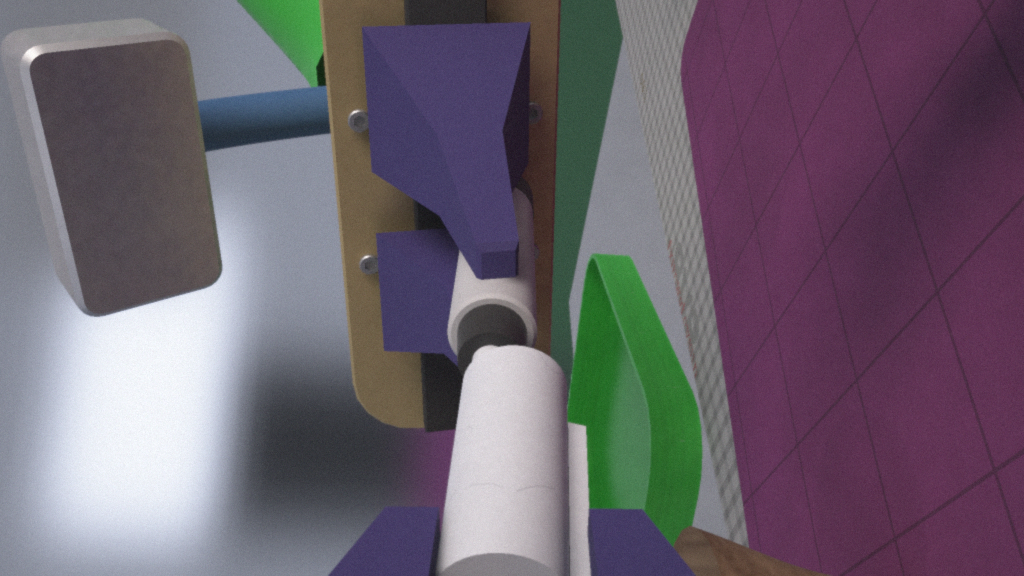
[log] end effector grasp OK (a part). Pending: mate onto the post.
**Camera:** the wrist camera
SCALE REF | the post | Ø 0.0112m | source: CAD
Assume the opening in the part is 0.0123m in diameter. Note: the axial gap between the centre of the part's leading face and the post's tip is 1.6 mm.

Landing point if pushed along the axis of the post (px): (514, 379)
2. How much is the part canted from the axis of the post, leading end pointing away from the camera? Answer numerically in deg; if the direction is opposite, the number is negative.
-7
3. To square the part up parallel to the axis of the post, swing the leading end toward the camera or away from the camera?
Away
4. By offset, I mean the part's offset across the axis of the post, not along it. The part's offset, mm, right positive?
4 mm
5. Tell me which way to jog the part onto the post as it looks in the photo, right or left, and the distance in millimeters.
Left, 4 millimeters
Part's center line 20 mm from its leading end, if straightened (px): (514, 474)
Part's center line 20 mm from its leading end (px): (508, 489)
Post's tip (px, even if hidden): (489, 381)
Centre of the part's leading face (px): (514, 385)
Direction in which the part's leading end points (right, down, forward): [0.05, -0.55, 0.83]
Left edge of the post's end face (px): (478, 380)
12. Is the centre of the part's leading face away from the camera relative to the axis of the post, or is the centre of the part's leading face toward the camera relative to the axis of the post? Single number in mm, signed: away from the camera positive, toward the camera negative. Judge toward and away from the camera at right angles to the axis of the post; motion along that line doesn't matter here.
0
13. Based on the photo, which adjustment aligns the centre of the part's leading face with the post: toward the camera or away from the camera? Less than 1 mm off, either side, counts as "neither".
neither
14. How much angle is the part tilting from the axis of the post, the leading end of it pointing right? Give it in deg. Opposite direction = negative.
+2
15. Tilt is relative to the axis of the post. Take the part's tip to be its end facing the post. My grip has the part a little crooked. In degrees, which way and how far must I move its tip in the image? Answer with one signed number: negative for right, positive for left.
2°
